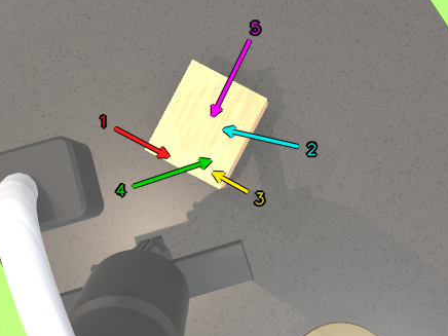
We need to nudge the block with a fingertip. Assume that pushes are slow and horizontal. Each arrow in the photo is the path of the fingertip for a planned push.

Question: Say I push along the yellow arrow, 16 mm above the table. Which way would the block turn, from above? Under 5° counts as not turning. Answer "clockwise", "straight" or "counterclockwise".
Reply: clockwise

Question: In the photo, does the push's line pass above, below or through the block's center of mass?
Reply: Below it

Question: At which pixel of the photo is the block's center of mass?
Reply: (209, 126)

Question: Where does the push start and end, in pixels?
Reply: From (246, 191) to (214, 173)
